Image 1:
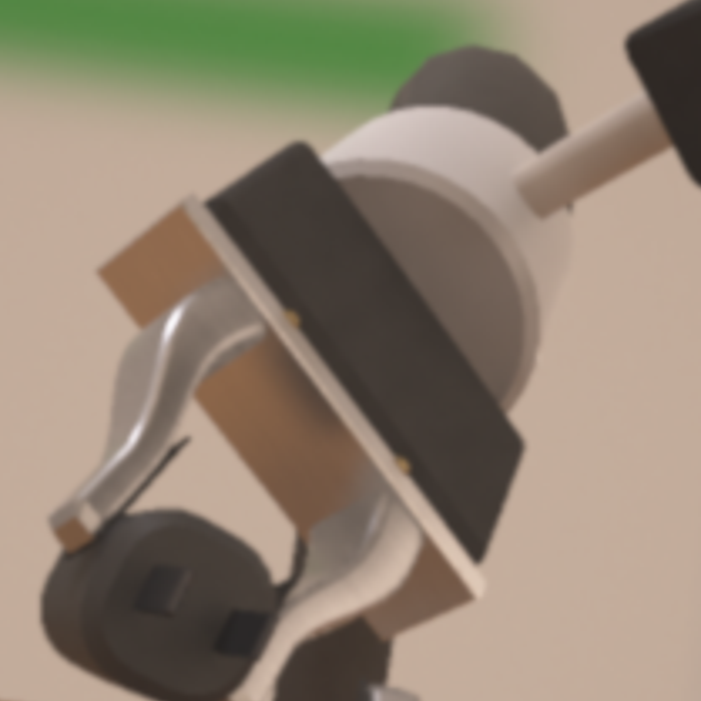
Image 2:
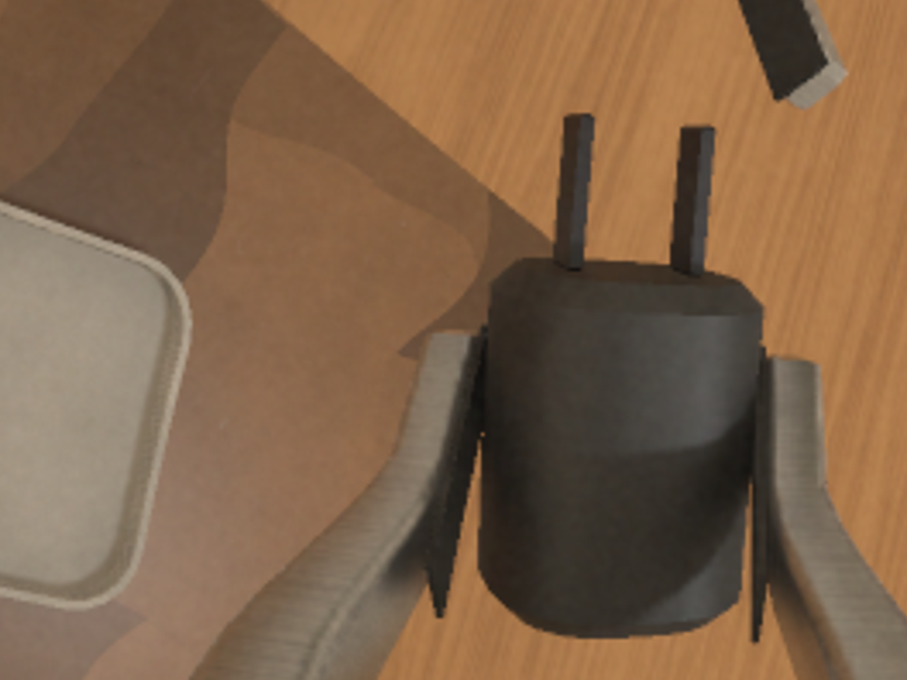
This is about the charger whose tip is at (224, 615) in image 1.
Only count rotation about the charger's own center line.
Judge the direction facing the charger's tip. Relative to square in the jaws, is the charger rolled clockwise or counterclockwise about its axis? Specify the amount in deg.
counterclockwise, 22°
